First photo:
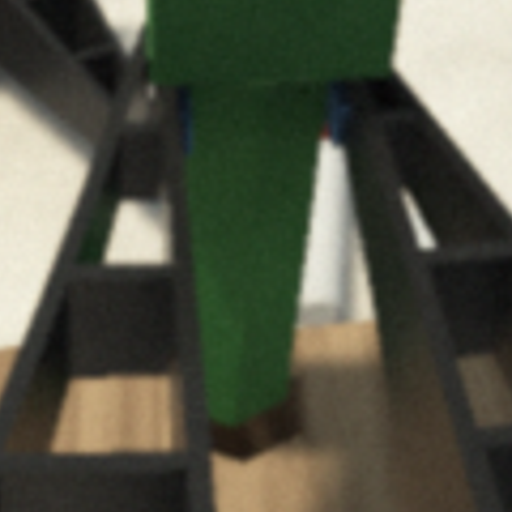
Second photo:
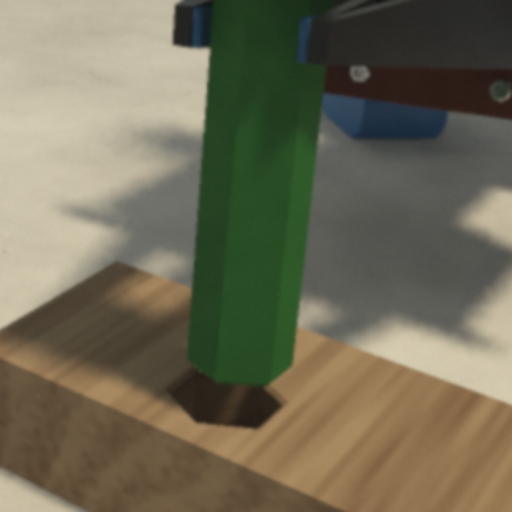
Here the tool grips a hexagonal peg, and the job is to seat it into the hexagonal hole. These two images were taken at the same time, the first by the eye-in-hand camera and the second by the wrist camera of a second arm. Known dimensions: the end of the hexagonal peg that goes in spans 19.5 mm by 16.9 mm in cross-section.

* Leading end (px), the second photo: (239, 367)
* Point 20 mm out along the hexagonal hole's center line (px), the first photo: (236, 323)
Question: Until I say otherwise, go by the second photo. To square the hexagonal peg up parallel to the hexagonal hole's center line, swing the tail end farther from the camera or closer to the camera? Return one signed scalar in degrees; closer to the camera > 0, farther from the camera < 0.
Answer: 6
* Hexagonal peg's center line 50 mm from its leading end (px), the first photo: (249, 146)
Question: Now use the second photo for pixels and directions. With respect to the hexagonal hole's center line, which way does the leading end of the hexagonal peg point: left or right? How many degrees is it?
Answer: Right, 3°
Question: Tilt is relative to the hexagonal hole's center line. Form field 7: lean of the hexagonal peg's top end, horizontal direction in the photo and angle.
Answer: Left, 3°
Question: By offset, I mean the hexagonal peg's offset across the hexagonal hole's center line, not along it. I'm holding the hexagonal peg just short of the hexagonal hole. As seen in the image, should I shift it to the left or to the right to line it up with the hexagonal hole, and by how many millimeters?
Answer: To the left, 1.6 mm
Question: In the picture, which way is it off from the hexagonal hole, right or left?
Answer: right
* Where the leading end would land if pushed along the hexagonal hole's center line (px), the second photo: (234, 399)
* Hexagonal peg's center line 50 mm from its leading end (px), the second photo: (264, 97)
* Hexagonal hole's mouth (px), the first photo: (240, 409)
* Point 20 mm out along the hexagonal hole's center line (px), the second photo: (239, 302)
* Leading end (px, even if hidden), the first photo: (227, 381)
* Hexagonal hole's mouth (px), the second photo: (226, 395)
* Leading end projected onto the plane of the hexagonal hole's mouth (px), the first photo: (229, 410)
